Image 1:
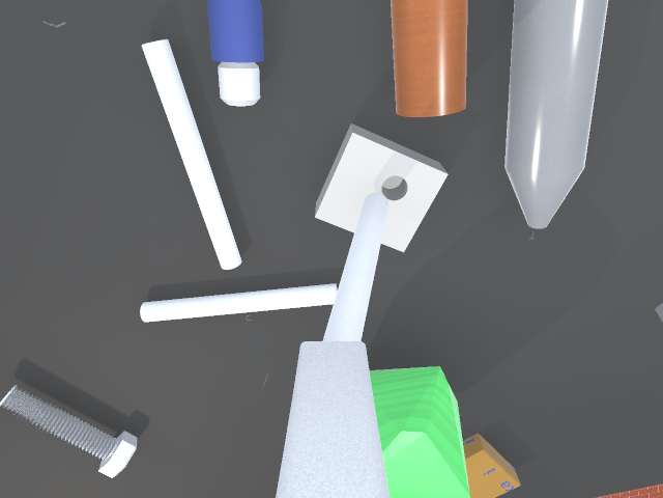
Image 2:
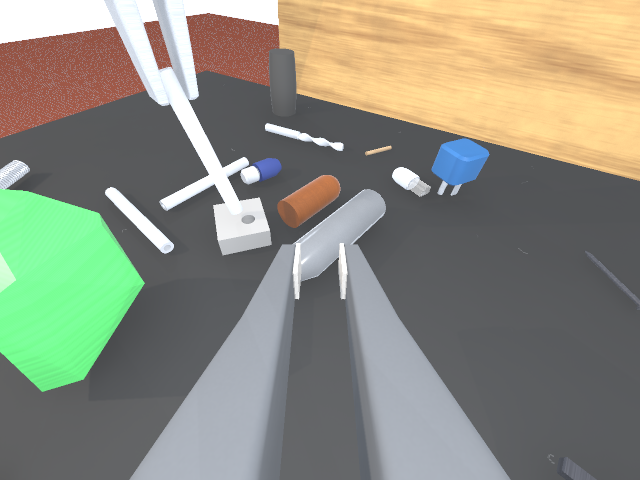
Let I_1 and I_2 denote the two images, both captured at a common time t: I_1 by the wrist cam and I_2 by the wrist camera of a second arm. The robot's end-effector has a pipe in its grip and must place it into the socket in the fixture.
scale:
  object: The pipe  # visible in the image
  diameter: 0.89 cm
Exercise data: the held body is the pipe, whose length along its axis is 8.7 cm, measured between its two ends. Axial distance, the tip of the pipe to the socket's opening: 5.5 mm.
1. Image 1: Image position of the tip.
x=376, y=203
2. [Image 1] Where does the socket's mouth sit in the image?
x=394, y=188
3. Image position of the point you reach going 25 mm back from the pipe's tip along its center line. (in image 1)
x=366, y=244
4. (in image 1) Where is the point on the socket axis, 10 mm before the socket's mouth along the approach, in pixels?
x=398, y=198
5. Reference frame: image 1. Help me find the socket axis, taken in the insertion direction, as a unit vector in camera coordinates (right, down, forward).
[0.00, -0.46, 0.89]
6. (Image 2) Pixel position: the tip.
x=236, y=210
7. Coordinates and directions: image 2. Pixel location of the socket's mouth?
x=248, y=219
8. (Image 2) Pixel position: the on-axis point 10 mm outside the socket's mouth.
x=246, y=208
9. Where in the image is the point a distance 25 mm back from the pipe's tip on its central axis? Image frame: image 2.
x=220, y=180
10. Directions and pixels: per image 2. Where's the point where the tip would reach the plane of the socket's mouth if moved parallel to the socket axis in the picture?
x=238, y=216
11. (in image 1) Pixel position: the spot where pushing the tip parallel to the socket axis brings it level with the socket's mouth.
x=374, y=198
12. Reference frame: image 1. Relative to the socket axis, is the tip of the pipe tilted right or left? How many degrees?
14° right
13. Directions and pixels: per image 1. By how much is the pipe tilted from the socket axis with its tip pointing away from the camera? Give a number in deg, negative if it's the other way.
-5
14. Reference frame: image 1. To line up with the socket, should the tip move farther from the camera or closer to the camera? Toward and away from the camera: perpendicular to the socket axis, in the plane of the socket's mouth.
closer
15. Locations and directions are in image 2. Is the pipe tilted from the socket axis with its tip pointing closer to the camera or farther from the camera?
closer
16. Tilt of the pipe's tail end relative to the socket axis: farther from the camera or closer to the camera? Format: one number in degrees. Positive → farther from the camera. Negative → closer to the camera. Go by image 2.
7
